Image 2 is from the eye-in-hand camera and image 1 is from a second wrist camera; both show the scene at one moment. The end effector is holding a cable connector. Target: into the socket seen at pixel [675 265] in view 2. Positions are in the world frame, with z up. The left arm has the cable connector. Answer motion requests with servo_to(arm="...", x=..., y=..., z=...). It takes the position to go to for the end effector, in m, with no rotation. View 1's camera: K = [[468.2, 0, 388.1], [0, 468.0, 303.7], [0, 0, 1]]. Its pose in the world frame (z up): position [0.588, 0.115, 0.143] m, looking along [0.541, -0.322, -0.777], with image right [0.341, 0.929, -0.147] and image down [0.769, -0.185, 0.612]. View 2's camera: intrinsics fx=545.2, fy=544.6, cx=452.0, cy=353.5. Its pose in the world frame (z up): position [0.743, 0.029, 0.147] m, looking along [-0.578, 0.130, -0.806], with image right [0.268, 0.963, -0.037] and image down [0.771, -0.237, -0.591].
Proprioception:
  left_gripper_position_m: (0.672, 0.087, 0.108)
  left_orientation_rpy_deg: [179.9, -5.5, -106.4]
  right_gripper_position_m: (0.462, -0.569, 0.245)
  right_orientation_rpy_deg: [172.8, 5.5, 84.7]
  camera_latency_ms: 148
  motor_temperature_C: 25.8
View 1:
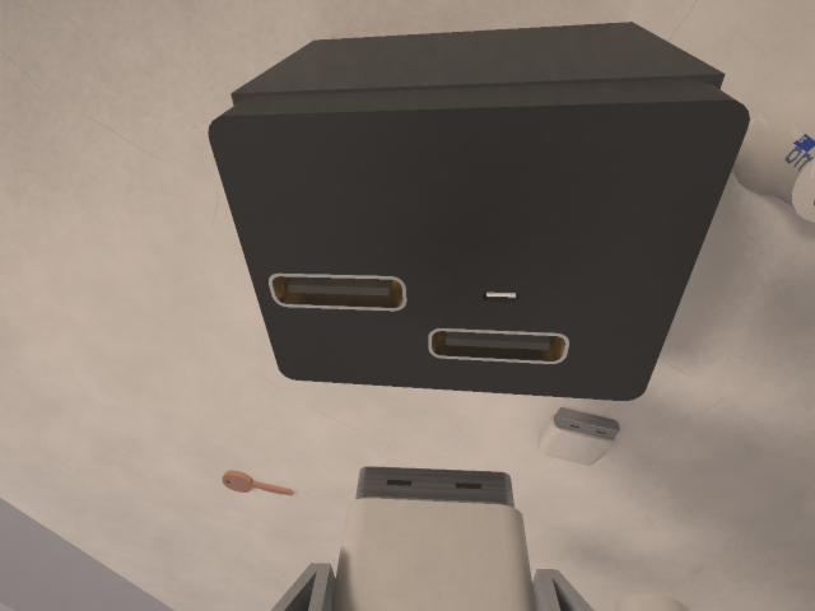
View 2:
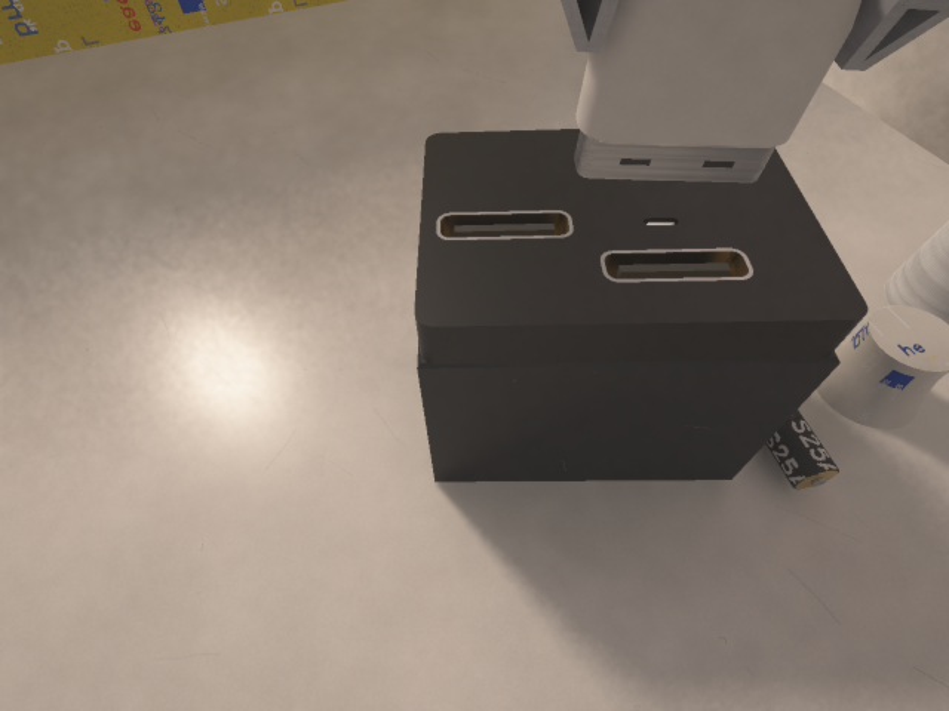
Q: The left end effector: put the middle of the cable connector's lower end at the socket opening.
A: servo_to(arm="left", x=0.667, y=0.102, z=0.075)
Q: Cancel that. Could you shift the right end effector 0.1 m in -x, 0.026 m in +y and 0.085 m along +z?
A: servo_to(arm="right", x=0.362, y=-0.543, z=0.330)
